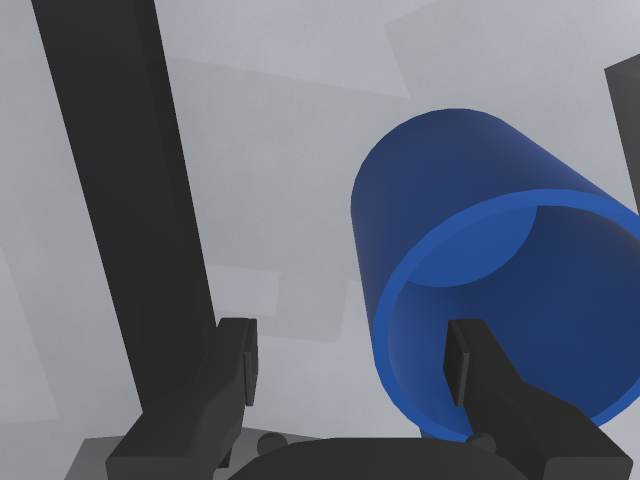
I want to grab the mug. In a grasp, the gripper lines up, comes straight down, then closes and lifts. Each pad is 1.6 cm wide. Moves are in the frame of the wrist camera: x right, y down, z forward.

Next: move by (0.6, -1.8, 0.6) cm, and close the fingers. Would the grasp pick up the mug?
Yes
